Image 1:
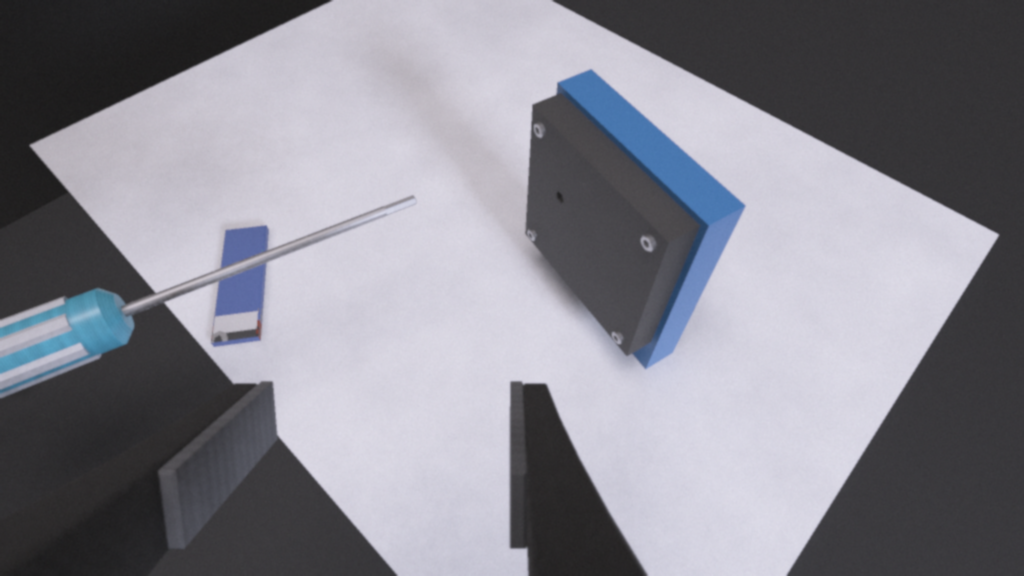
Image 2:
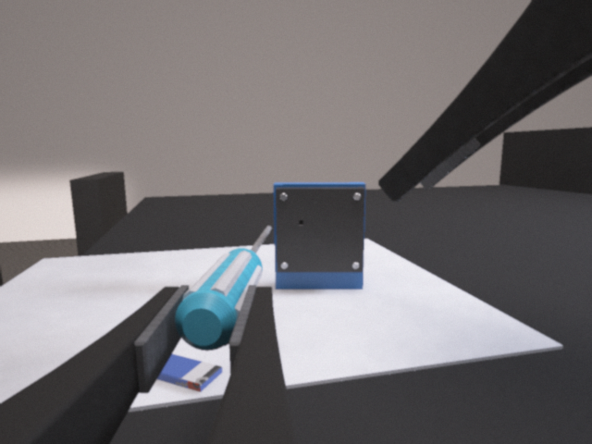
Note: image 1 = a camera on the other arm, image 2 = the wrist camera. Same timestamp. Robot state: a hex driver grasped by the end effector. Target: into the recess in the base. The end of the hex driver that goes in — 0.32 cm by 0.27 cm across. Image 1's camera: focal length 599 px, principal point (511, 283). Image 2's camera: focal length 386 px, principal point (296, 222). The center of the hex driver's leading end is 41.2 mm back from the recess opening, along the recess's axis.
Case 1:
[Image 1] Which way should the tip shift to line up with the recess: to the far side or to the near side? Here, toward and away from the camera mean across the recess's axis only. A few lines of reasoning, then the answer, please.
Tip at (415, 199), recess at (559, 197)
Gap along the axis ≈ 41.2 mm
Pushed straight in, it lands at (527, 150)
Its miss has a component of 11.3 px to the far side
Scale that way ≈ 1.34 px/mm
Offset = 11.3 / 1.34 = 8.4 mm
Answer: near side
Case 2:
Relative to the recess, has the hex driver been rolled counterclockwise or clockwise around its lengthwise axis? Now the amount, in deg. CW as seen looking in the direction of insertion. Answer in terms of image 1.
Hard to tell from this view: somewhere between 31 degrees clockwise and 14 degrees counterclockwise. A closer look or another angle would help.
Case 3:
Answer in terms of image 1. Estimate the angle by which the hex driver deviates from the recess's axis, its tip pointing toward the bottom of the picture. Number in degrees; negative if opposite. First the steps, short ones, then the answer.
Tip at (415, 199)
50 mm back along its center line: (252, 262)
If it were straight, that would be at (255, 268)
The difference has a component of 7.0 px toward the top of the picture
At about 3.64 px/mm, that's 7.0 / 3.64 = 1.9 mm
Its back end leans asin(1.9 / 50) = 2° that way, so its tip points toward the bottom of the picture
Answer: 2
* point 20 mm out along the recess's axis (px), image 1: (506, 222)
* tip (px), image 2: (269, 228)
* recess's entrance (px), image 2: (301, 222)
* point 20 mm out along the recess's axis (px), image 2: (301, 228)
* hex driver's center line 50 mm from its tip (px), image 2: (256, 246)
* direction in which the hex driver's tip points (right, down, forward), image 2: [0.05, -0.16, 0.99]
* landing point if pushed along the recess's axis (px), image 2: (274, 216)
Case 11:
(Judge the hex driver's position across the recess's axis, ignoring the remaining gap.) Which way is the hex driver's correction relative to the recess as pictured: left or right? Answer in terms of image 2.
Right
